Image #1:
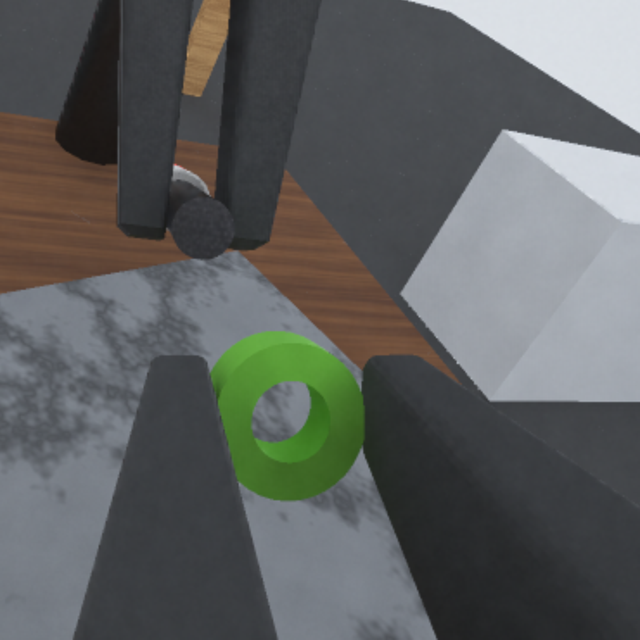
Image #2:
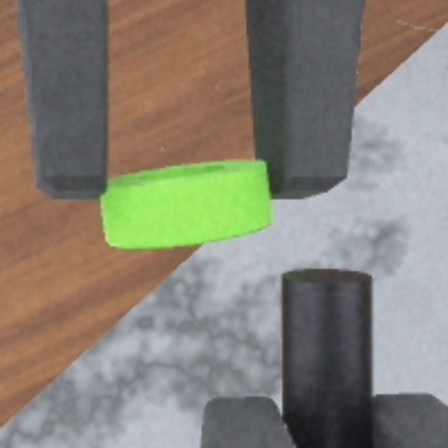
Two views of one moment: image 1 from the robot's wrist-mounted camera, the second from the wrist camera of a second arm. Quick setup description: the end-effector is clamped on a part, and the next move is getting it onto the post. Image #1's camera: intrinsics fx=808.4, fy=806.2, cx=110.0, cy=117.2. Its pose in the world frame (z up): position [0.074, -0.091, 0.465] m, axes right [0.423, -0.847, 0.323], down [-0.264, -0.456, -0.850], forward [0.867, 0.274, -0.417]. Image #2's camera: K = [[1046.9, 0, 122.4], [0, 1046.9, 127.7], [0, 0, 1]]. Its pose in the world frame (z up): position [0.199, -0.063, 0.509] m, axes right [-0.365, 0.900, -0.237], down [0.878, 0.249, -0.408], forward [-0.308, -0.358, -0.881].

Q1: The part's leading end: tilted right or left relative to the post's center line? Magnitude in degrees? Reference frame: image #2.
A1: right, 7°

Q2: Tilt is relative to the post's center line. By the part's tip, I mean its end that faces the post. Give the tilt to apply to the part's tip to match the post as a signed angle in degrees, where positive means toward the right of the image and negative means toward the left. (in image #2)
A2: -7°

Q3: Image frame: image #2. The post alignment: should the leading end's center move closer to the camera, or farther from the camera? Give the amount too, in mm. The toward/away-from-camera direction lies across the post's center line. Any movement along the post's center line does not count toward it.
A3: closer, 20.8 mm

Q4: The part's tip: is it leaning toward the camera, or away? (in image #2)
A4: away

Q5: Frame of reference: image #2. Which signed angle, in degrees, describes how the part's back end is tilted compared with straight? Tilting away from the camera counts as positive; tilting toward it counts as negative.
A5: -2°

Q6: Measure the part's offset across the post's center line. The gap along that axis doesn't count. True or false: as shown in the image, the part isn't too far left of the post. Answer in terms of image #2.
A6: False

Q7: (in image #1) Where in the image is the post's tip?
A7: (203, 228)

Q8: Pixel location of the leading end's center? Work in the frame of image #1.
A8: (273, 404)

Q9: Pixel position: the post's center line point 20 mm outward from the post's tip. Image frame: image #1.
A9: (220, 247)

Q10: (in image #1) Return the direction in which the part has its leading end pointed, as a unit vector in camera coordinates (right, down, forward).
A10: [-0.11, 0.03, 0.99]

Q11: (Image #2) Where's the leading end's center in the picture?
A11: (189, 231)

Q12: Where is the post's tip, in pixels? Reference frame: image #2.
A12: (326, 275)

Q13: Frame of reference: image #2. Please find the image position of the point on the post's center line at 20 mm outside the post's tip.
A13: (325, 70)

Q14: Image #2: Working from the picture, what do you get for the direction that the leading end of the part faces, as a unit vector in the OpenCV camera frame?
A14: [0.13, 0.99, 0.05]

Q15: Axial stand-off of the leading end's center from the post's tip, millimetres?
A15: 1.6 mm

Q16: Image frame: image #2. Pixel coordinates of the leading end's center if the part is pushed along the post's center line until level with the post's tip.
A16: (189, 245)

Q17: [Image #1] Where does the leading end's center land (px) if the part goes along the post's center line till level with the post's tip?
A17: (271, 400)
